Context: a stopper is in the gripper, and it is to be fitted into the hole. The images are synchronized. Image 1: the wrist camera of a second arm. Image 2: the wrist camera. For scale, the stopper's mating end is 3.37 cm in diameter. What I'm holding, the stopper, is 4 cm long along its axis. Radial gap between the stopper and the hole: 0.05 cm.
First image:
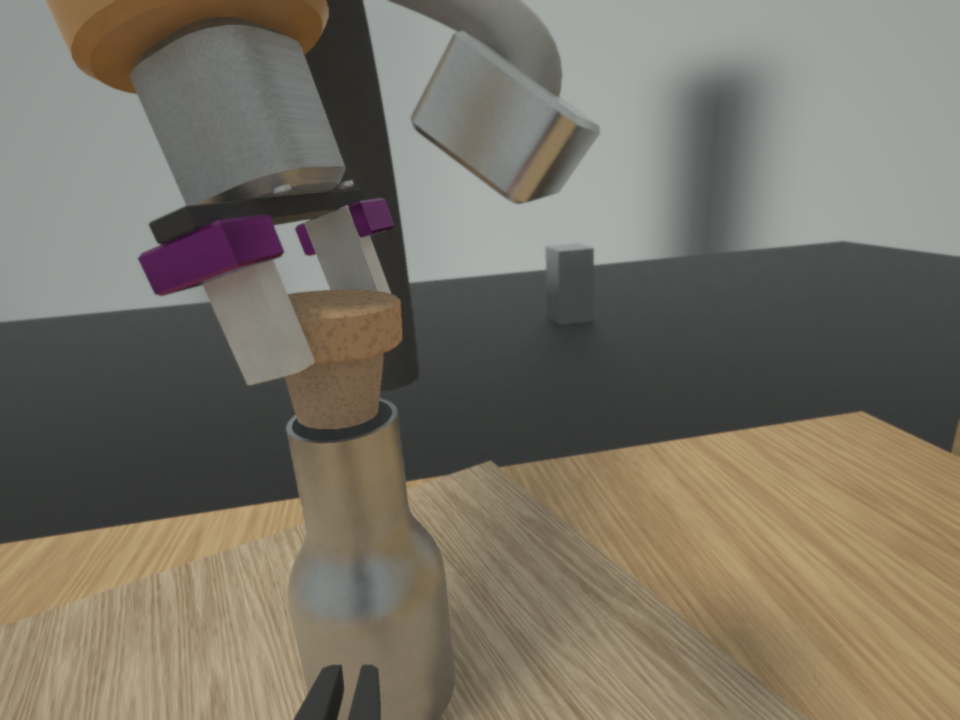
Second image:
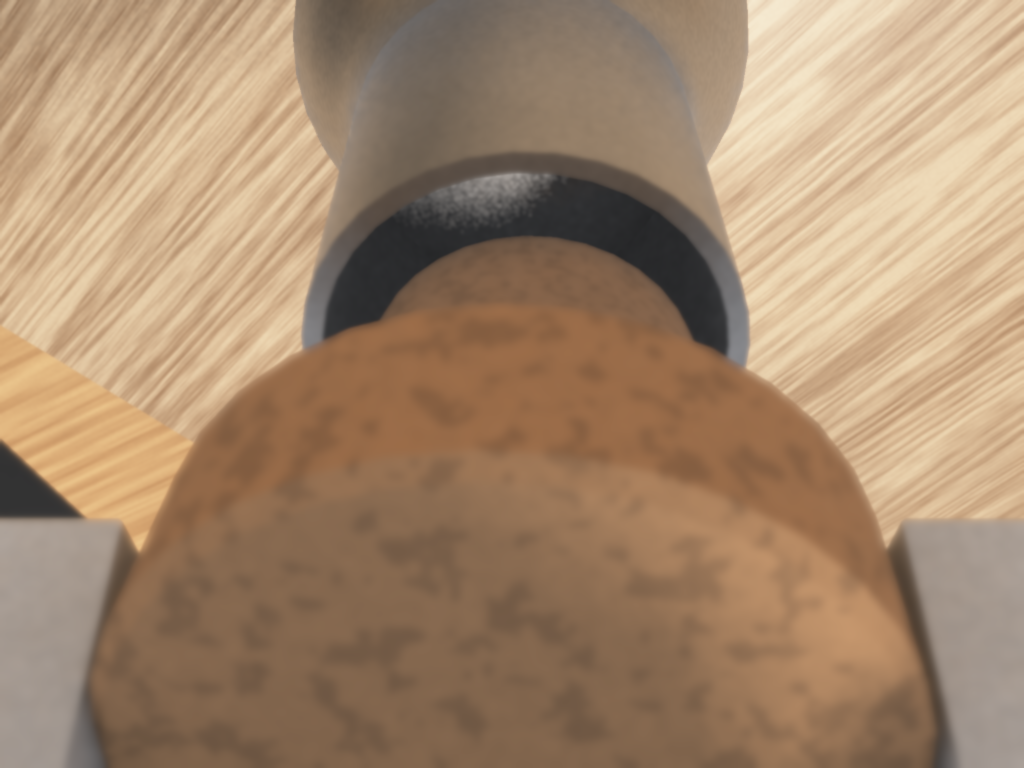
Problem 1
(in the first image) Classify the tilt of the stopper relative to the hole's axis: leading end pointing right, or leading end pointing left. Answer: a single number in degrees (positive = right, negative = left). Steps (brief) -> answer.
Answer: Leading end at (338, 413)
30 mm back along its center line: (330, 330)
If it were straight, that would be at (325, 331)
The difference has a component of 5.9 px right
At about 3.1 px/mm, that's 5.9 / 3.1 = 1.9 mm
Its tail end leans asin(1.9 / 30) = 4° that way, so its leading end points left
So: -4
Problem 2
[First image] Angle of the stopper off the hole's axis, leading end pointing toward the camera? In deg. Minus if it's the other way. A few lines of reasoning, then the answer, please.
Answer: If it were straight, the stopper would be seen about 67° from end-on
It's seen about 69° from end-on
Its tail end leans 69 - 67 = 2° away from the camera, so its leading end points toward the camera
So: 2
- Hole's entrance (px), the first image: (342, 417)
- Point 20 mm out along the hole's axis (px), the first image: (334, 364)
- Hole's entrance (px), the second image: (525, 355)
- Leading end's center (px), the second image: (532, 381)
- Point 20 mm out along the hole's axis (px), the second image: (528, 520)
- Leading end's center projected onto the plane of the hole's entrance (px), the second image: (532, 367)
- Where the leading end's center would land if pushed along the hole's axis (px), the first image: (339, 418)
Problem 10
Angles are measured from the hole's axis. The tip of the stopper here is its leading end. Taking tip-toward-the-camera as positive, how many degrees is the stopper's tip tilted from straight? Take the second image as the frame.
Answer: -2 degrees
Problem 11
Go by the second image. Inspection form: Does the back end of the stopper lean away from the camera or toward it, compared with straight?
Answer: The back end leans 2° toward the camera.
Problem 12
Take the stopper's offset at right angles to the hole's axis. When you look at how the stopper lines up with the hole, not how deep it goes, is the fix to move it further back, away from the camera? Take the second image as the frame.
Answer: No
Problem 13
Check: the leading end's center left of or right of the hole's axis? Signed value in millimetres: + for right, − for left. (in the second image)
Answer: 0.6
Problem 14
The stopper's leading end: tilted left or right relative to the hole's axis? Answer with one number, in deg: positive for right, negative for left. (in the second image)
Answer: 3
